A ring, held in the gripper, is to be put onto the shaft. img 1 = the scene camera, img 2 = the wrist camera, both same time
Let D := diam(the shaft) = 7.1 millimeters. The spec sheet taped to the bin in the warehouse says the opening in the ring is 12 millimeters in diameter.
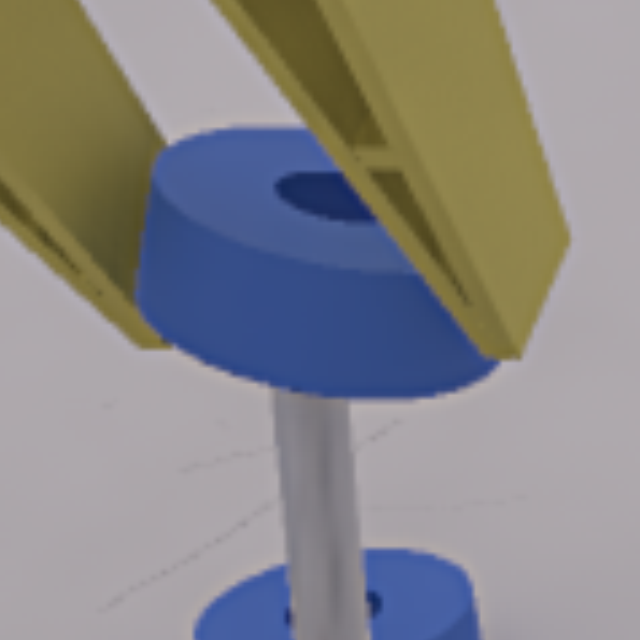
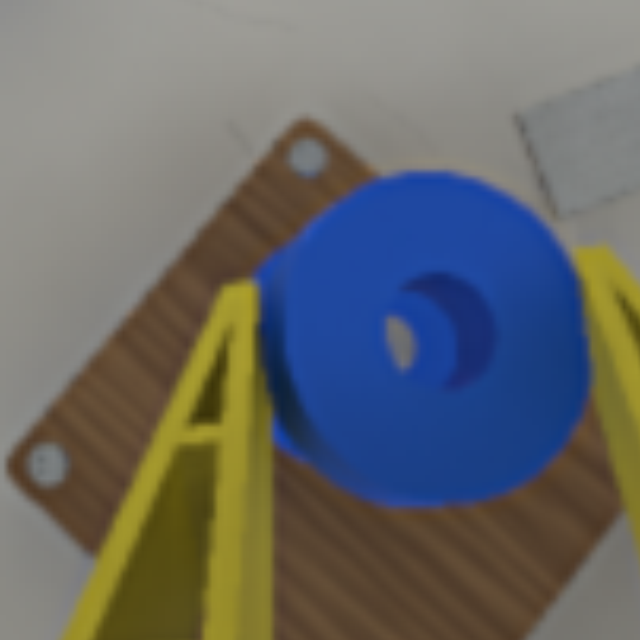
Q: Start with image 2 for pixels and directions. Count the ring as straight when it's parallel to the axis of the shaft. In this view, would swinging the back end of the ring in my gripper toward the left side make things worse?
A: No

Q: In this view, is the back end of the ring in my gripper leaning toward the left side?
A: No

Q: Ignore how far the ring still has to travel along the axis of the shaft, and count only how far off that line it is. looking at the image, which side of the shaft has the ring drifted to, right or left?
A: right

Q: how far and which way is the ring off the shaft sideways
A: 1.9 mm right

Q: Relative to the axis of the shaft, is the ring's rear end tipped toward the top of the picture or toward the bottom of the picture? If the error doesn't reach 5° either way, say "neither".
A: Up

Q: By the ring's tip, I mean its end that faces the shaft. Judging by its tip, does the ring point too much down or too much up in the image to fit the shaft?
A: down

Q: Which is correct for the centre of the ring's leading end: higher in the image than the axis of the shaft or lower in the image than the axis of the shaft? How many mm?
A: Higher, 0.2 mm
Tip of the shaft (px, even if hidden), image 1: (306, 364)
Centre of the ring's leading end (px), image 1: (320, 322)
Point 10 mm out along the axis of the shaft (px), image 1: (297, 260)
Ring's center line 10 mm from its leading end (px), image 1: (336, 220)
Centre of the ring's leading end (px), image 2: (405, 345)
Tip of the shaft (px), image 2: (384, 347)
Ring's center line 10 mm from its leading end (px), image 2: (434, 334)
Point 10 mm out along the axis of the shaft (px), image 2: (393, 346)
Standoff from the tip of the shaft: 4.3 mm
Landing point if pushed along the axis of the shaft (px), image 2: (401, 345)
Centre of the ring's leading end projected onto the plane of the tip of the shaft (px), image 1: (324, 366)

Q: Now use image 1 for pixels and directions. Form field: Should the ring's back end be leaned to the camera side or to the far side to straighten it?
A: The back end should be leaned 3° to the far side.

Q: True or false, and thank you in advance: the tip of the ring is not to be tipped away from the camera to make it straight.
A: True
